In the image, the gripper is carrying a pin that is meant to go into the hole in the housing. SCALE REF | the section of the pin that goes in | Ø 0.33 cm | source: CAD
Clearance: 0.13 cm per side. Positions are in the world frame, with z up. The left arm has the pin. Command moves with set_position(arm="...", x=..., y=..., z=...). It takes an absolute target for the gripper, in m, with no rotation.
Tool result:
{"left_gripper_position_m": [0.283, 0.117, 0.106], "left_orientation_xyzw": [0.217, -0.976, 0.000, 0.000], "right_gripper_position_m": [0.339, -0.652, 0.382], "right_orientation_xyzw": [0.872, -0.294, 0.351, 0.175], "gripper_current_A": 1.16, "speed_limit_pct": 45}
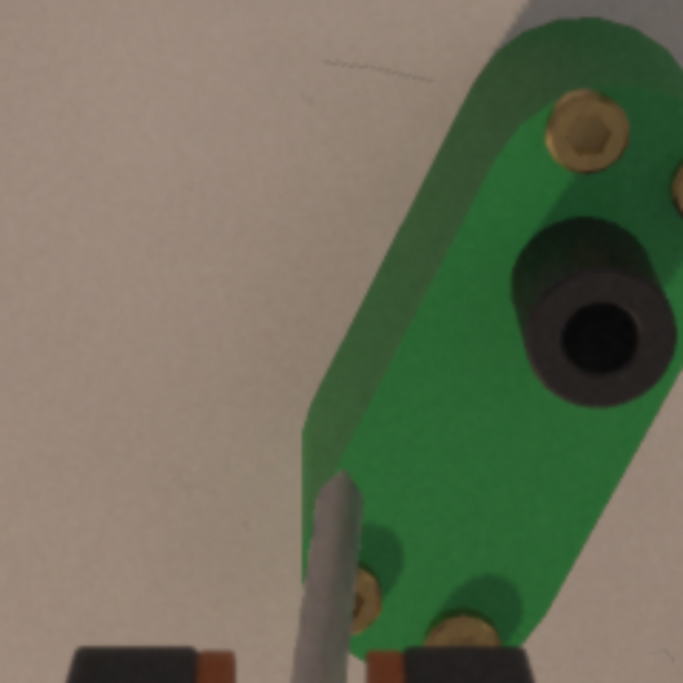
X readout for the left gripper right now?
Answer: 0.283
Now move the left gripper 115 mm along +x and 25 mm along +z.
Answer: set_position(arm="left", x=0.398, y=0.117, z=0.131)
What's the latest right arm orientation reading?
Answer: [0.872, -0.294, 0.351, 0.175]
